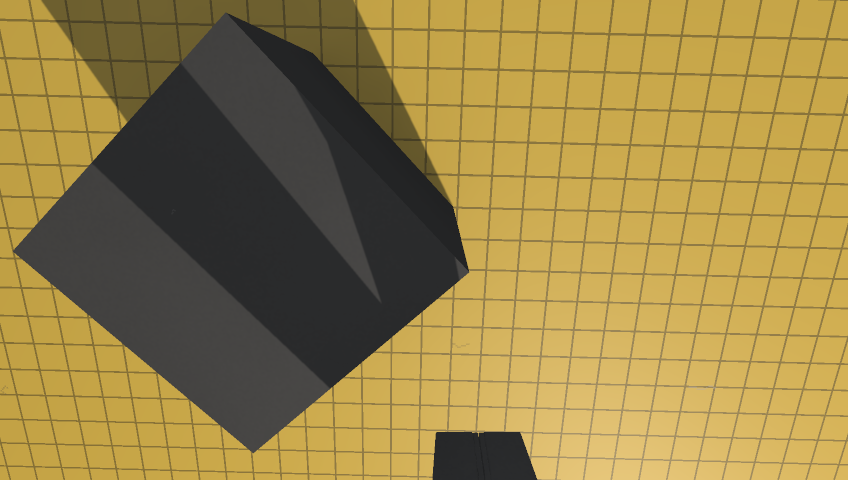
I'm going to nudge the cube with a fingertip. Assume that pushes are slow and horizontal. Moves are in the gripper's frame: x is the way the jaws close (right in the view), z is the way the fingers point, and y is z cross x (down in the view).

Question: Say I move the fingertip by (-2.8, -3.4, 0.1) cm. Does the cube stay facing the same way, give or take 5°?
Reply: Yes
